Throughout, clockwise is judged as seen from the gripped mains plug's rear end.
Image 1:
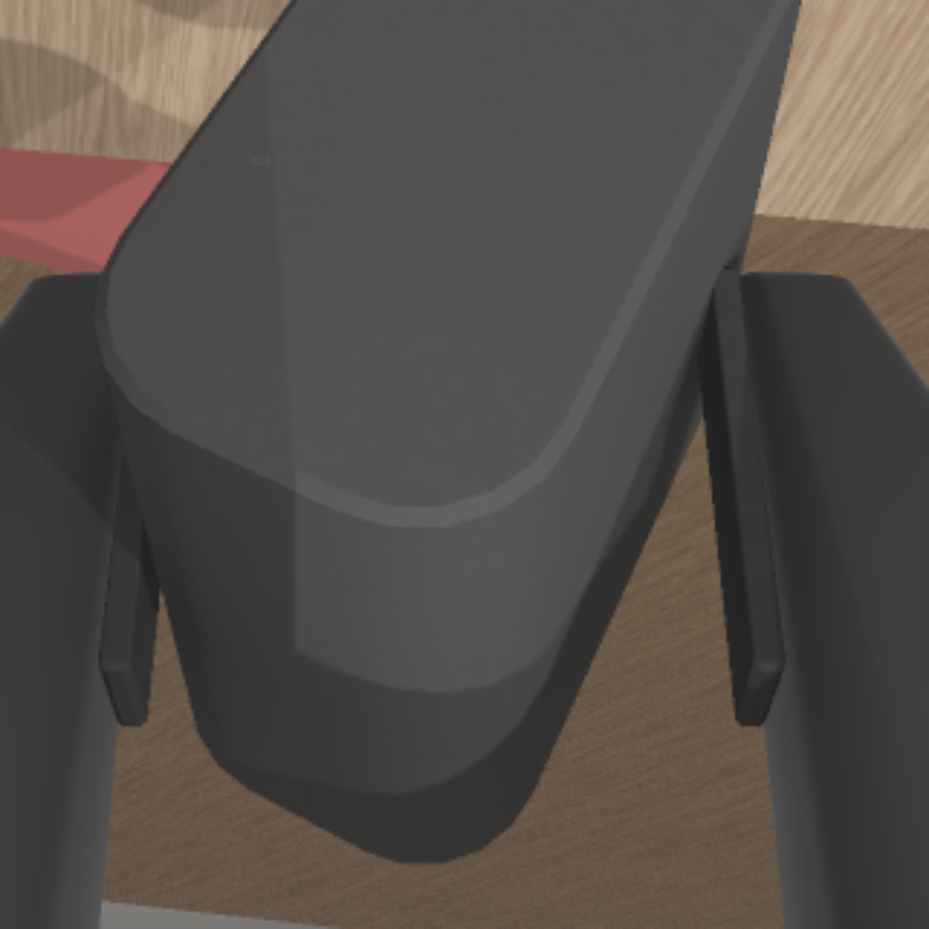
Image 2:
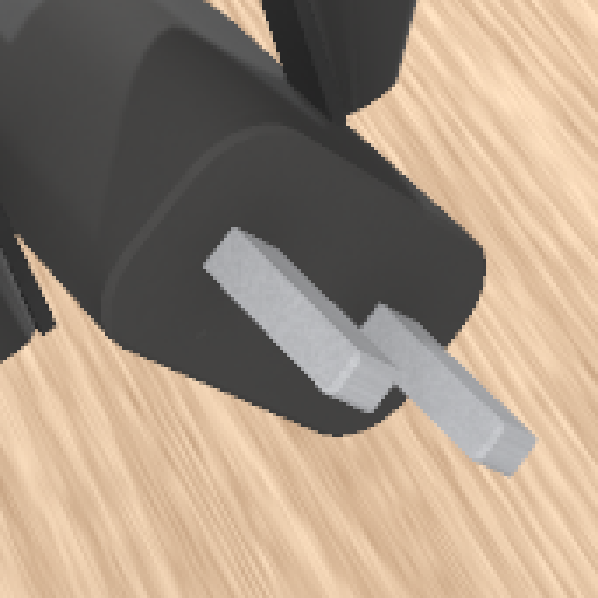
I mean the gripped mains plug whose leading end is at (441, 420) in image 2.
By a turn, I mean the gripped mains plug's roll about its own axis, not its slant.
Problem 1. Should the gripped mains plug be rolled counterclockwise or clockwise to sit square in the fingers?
counterclockwise
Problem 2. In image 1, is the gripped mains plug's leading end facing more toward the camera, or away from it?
away
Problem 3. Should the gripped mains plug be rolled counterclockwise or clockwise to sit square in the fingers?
counterclockwise
